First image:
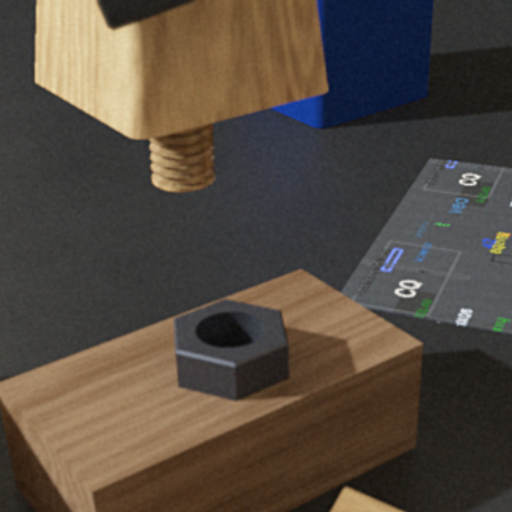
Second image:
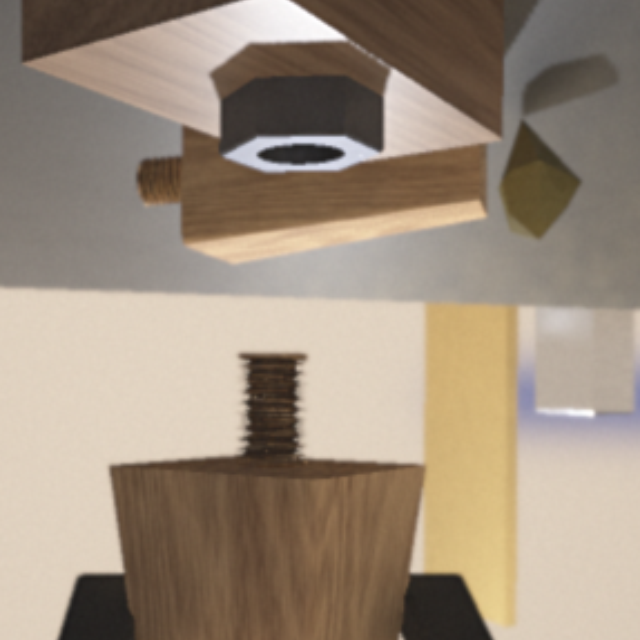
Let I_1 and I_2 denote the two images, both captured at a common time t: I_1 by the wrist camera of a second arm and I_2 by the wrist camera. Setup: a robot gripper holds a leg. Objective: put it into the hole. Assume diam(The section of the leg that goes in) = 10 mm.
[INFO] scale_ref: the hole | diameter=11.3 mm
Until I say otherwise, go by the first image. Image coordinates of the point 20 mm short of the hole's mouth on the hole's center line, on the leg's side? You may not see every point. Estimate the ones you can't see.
x=224, y=218
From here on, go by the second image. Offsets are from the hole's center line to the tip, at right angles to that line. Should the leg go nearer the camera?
Yes
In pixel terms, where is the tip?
x=272, y=353
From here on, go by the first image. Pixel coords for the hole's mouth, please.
x=229, y=329
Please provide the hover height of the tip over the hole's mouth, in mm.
25
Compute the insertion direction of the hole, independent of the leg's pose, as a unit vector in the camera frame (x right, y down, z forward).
[0.04, 0.84, 0.55]
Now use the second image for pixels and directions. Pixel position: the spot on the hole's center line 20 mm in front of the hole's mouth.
x=300, y=311
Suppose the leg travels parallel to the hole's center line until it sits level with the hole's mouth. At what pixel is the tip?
x=273, y=165
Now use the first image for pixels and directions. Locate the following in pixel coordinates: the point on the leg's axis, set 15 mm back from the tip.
x=178, y=84
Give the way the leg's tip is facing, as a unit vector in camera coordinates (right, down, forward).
[0.02, 0.84, 0.54]
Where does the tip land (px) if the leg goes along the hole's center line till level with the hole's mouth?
x=193, y=320
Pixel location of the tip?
x=183, y=180
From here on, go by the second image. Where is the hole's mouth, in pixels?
x=300, y=154
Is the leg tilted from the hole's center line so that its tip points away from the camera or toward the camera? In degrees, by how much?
1 deg away
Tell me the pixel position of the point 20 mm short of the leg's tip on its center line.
x=271, y=502
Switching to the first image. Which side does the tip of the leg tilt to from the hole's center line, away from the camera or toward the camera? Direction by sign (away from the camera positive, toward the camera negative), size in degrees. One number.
0
